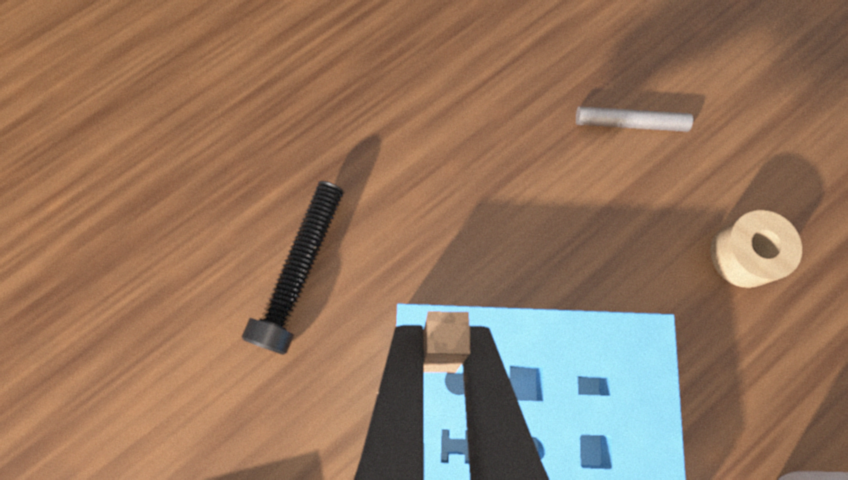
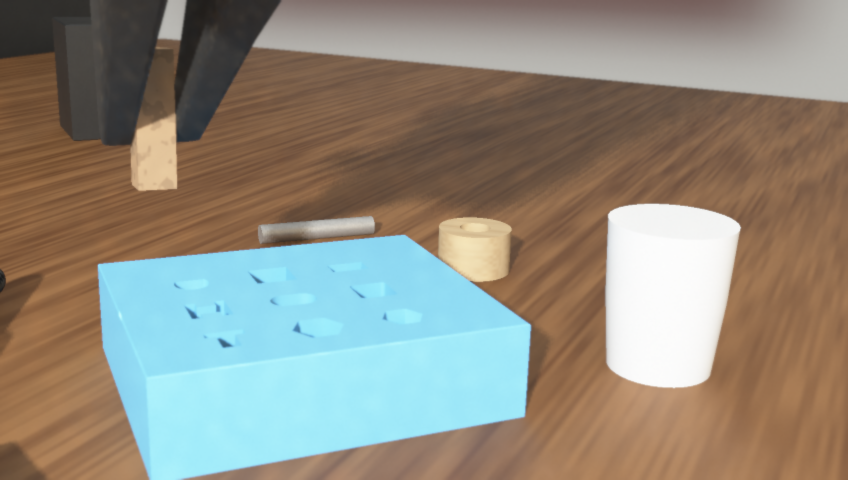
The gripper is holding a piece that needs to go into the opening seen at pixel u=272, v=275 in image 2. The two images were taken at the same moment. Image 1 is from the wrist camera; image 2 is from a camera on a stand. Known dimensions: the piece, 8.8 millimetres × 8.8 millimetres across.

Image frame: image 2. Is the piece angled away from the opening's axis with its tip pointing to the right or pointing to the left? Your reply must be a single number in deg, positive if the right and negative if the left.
-0.7
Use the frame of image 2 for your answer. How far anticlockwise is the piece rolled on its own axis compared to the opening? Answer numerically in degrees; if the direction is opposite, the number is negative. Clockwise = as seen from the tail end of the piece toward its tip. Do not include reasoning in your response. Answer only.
1.6
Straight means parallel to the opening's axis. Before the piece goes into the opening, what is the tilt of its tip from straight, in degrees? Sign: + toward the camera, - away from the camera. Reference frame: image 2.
+4.6°
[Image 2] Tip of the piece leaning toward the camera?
Yes
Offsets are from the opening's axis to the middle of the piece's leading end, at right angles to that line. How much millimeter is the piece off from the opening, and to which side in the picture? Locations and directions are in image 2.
27.3 mm to the left
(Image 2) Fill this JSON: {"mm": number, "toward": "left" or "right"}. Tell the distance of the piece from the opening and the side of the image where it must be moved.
{"mm": 27.3, "toward": "right"}
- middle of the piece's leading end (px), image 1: [438, 355]
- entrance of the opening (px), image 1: [526, 383]
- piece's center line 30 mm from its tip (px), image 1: [447, 334]
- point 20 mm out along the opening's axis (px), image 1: [539, 381]
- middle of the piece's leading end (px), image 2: [154, 186]
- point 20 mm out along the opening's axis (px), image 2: [271, 197]
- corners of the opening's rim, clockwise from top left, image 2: [247, 271], [285, 266], [297, 279], [257, 283]
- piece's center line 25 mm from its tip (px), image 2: [151, 79]
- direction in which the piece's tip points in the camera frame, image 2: [-0.03, 0.98, 0.22]
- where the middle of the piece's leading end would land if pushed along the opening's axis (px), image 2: [158, 279]
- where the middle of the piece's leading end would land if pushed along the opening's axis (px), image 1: [435, 361]
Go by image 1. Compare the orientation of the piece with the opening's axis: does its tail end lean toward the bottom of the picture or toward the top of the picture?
up
